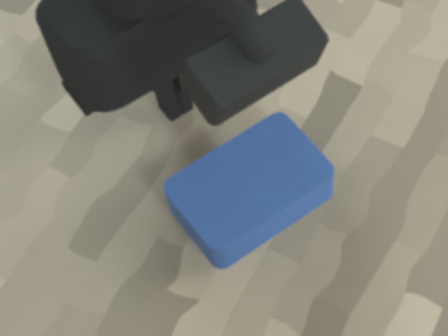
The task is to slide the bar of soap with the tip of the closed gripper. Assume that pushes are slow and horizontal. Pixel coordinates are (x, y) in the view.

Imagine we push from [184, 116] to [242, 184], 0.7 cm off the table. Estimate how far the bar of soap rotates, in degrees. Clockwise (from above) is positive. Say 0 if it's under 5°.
0
